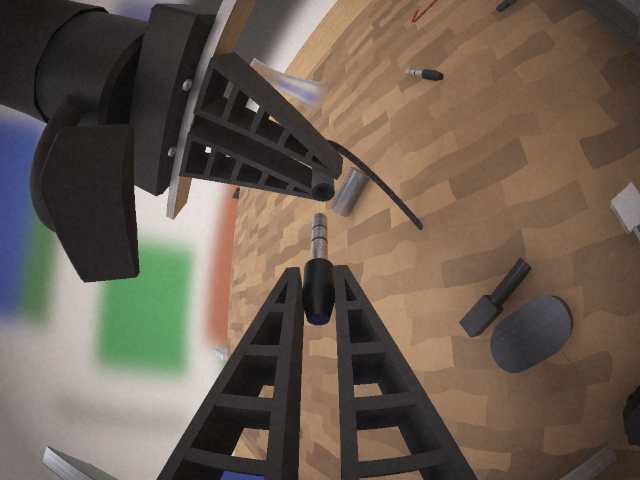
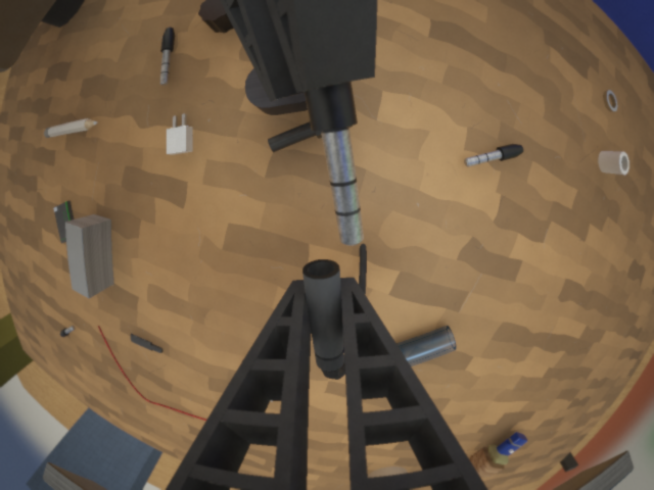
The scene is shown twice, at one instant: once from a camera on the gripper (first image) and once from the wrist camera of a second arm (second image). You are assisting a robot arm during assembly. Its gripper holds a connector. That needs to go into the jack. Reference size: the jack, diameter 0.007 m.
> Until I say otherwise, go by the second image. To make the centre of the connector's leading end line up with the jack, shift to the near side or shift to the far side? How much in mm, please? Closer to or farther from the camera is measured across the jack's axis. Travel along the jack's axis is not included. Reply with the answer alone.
3.1 mm to the near side

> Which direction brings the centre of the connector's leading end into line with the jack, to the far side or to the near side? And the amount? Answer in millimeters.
3.1 mm to the near side

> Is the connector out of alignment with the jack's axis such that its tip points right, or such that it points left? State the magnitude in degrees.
6° right

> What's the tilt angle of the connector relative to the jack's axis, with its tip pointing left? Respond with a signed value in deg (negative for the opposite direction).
-6

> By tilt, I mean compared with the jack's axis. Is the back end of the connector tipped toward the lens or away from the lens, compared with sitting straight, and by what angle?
Toward the lens, 4°
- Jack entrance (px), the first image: [323, 192]
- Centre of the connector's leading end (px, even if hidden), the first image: [319, 217]
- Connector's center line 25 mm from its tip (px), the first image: [319, 258]
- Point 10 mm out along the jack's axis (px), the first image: [323, 207]
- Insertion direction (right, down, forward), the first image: [-0.01, -0.74, 0.67]
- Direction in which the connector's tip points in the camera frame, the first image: [0.01, -0.65, 0.76]
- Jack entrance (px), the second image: [321, 268]
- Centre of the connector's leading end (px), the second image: [352, 241]
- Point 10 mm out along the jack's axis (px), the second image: [317, 234]
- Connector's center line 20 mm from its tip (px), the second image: [341, 168]
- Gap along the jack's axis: 6.0 mm
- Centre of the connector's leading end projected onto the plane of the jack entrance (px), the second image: [352, 260]
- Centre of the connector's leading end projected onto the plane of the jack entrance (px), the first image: [319, 208]

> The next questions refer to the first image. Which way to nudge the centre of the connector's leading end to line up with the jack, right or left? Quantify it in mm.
1.6 mm right

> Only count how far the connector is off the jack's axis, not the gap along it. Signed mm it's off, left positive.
1.6 mm
